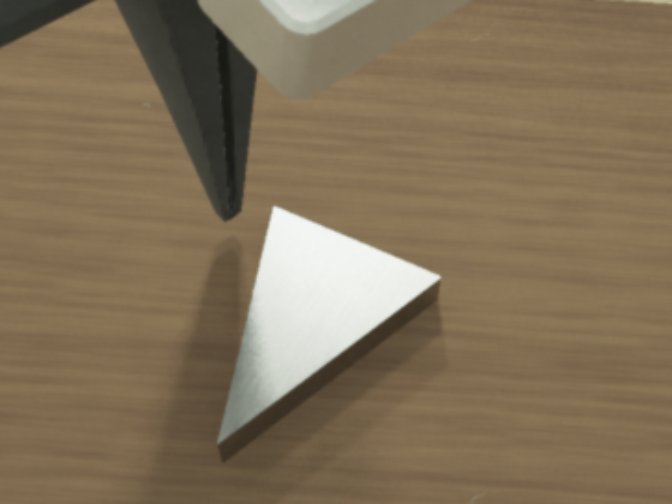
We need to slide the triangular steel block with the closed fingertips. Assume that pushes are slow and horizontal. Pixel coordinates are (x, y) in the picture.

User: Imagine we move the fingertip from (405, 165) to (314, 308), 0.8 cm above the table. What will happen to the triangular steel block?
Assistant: It slides along with almost no turn.
